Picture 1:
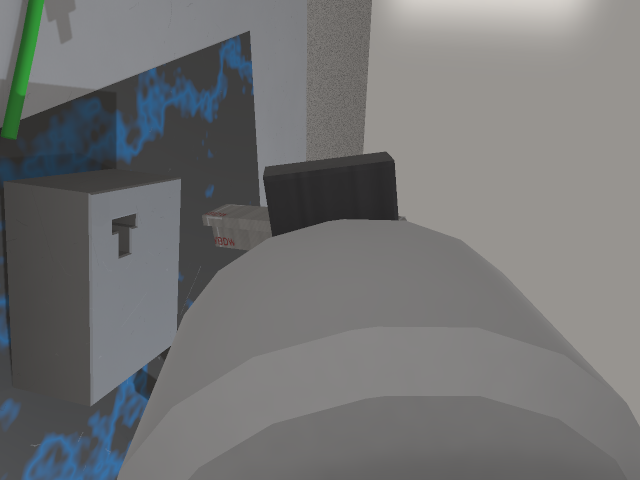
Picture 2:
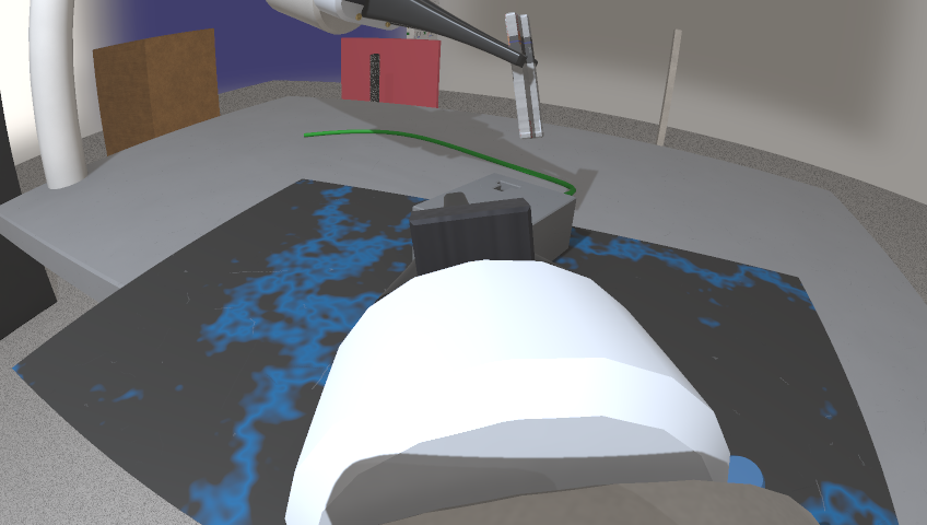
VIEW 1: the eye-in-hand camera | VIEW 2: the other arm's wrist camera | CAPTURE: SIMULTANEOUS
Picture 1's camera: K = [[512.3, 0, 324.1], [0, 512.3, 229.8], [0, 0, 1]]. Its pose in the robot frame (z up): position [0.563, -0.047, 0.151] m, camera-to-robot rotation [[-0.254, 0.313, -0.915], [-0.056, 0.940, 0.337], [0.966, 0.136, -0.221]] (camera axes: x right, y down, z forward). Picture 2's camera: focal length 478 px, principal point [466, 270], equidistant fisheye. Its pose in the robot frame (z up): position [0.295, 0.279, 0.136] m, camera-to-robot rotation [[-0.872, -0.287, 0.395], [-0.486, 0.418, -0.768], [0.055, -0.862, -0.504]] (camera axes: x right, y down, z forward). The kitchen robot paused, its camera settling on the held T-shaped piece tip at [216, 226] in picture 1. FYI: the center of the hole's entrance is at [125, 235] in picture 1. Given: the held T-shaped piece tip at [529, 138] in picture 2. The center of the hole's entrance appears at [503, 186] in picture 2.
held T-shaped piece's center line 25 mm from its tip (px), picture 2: [524, 97]
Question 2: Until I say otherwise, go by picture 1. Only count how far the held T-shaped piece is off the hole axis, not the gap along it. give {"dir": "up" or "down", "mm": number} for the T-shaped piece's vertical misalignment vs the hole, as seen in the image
{"dir": "up", "mm": 8.7}
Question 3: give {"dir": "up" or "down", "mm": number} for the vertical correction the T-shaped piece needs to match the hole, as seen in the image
{"dir": "down", "mm": 8.7}
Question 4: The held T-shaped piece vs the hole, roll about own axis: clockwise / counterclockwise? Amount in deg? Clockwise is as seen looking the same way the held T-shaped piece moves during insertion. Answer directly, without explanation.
11° counterclockwise
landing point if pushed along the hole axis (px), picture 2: [524, 188]
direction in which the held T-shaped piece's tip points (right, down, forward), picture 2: [0.12, 0.96, 0.25]
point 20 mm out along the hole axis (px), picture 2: [506, 155]
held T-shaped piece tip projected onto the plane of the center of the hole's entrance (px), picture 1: [142, 215]
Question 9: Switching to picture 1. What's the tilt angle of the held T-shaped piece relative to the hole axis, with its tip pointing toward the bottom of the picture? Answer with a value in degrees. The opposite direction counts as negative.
1
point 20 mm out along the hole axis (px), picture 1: [172, 243]
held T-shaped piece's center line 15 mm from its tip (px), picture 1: [246, 229]
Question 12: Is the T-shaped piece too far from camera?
Yes
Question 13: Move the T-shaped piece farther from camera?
No
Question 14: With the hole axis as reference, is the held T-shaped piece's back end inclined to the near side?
yes
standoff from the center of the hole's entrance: 31.8 mm
